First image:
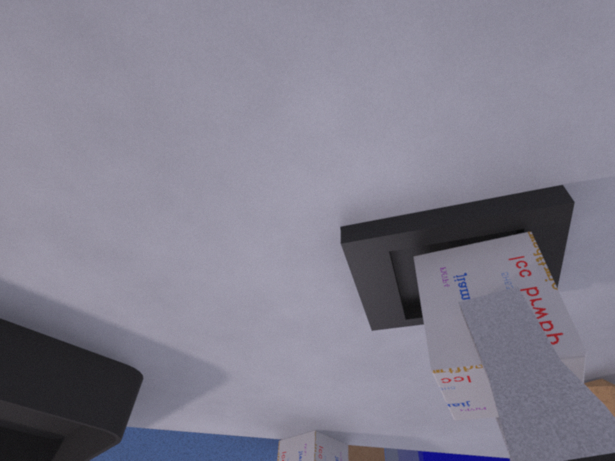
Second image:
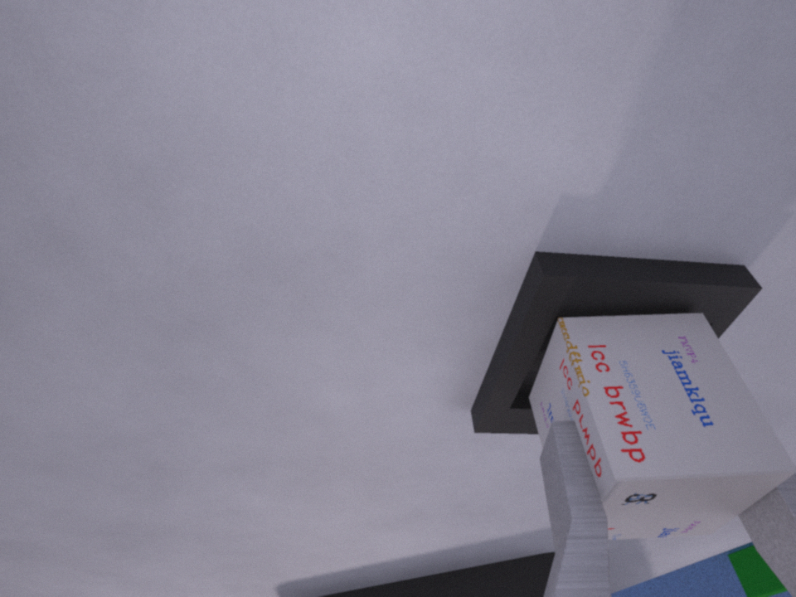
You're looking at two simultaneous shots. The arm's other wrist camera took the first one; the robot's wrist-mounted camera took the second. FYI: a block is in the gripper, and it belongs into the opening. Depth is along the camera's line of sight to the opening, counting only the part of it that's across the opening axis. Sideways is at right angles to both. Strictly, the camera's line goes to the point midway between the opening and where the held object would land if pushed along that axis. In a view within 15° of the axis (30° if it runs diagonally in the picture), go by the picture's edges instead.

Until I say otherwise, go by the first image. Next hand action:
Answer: Turn the block 6 deg clockwise, as seen from its rear end. Move the block 0.007 m left. Then guide it straight in.
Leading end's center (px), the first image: x=476, y=276
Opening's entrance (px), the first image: x=457, y=280
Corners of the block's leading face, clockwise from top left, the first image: x=415, y=256, x=529, y=231, x=533, y=295, x=435, y=311
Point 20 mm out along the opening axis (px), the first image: x=470, y=325
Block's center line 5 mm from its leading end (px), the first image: x=479, y=287
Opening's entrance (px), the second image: x=602, y=369
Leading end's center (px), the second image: x=607, y=357
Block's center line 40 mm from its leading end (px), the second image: x=663, y=494
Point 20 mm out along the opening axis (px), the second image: x=626, y=428
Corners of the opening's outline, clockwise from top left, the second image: x=556, y=315, x=712, y=323, x=638, y=412, x=509, y=408
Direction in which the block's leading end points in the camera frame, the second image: [-0.05, -0.73, 0.68]
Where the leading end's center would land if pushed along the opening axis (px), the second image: x=606, y=355
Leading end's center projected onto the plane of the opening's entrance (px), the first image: x=475, y=274
